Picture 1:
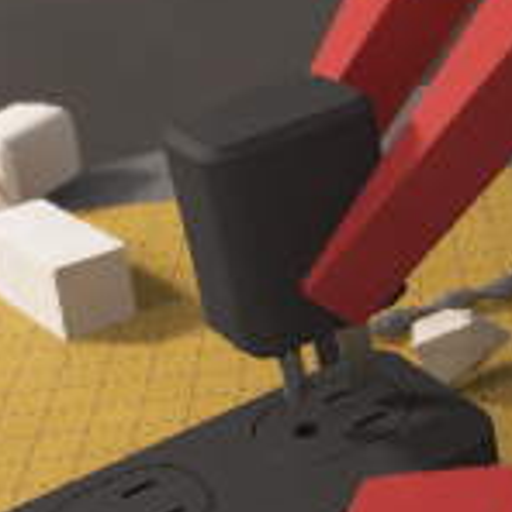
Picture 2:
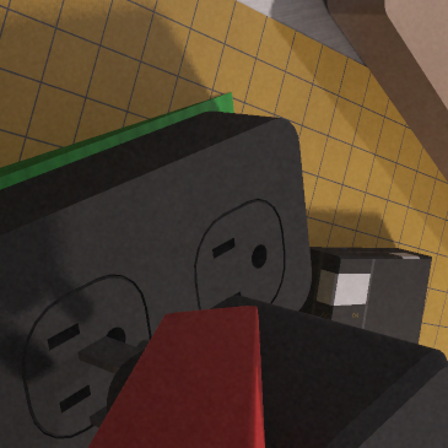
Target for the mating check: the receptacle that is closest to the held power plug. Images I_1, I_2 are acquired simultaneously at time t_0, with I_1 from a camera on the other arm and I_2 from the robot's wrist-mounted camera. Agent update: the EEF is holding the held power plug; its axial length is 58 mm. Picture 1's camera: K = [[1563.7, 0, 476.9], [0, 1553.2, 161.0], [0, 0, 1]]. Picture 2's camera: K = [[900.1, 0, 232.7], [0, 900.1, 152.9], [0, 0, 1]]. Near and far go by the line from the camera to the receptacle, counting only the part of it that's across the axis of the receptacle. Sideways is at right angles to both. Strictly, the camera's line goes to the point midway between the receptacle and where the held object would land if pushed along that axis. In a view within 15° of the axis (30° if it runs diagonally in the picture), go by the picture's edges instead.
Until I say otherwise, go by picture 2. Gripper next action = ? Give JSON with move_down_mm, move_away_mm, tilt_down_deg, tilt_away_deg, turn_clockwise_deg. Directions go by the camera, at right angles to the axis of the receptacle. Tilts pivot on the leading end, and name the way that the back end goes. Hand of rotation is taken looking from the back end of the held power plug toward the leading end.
{"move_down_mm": -0.1, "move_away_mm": -0.1, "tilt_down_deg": 0, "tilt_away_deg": 0, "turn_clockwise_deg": 0}
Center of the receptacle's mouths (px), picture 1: (332, 417)
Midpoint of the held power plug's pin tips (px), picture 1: (325, 385)
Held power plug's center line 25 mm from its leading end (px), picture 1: (300, 272)
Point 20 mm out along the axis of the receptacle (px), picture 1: (313, 329)
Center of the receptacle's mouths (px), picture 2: (91, 355)
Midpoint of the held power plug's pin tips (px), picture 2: (118, 366)
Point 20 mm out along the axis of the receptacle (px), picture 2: (167, 384)
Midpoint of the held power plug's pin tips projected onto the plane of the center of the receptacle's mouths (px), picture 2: (91, 355)
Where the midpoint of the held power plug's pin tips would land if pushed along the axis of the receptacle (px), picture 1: (332, 417)
